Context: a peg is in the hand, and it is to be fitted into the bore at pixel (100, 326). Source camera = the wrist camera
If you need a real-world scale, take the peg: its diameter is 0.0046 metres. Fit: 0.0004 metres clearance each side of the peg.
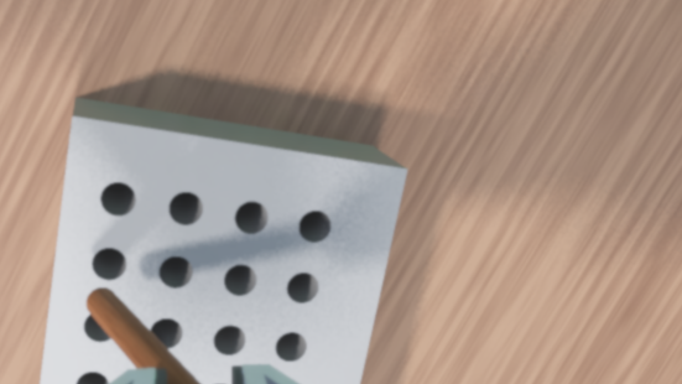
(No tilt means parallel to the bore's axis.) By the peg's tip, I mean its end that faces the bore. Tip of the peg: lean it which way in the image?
Right
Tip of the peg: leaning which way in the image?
Left
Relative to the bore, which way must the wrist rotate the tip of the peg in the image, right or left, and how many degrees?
Right, 16 degrees
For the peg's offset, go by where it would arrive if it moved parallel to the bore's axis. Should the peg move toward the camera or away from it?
away
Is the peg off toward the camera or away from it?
toward
